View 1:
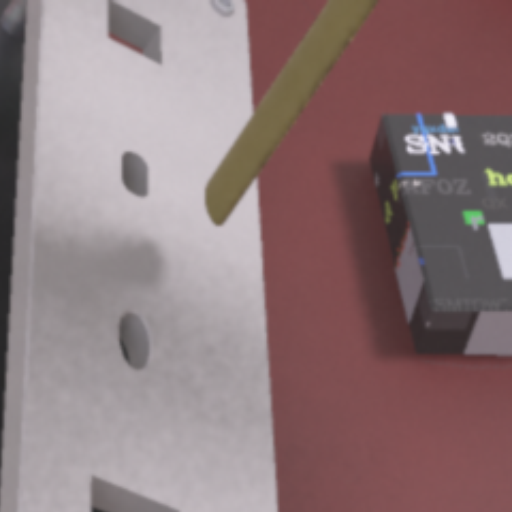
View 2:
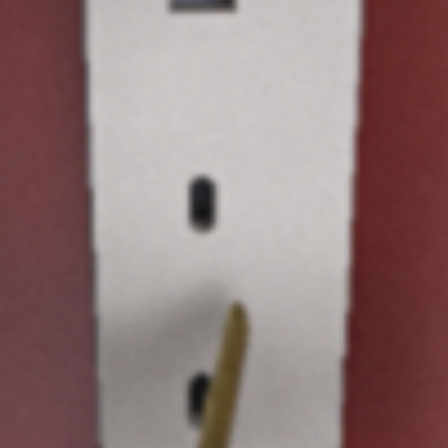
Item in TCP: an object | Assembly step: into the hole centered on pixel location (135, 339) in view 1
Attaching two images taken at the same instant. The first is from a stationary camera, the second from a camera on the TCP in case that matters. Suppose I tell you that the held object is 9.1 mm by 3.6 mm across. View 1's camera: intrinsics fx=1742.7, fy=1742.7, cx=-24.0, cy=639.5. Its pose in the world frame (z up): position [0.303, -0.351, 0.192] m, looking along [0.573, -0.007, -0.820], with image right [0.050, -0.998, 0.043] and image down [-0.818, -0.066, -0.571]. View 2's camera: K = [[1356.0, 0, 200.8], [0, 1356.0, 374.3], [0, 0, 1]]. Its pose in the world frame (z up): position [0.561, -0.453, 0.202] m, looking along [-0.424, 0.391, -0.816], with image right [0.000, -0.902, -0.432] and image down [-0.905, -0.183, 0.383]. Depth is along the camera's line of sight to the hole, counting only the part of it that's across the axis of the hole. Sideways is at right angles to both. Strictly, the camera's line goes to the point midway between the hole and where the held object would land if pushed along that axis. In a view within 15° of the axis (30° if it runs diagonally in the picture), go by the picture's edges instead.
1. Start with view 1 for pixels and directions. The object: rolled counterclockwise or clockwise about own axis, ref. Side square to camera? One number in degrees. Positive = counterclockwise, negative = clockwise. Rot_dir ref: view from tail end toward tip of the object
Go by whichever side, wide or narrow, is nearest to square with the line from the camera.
24

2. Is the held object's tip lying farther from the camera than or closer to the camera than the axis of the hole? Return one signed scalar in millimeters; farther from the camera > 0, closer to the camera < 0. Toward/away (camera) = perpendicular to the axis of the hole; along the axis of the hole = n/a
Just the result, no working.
17.9

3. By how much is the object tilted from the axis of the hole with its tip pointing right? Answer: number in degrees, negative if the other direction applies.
6
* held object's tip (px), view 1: (214, 204)
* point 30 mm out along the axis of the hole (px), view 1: (274, 184)
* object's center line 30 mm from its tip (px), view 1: (335, 26)
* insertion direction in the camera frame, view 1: [-0.48, 0.48, 0.73]
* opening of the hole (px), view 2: (202, 402)
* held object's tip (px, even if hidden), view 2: (237, 329)
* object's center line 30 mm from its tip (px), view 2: (218, 423)
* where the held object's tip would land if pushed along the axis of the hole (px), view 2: (235, 298)
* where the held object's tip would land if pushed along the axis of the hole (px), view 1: (165, 260)

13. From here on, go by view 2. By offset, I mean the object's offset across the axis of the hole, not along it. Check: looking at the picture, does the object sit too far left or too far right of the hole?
Too far right

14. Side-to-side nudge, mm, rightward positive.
-5.9 mm

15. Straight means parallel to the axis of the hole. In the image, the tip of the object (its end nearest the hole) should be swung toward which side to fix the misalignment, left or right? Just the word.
left

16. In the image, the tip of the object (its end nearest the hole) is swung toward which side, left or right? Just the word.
right
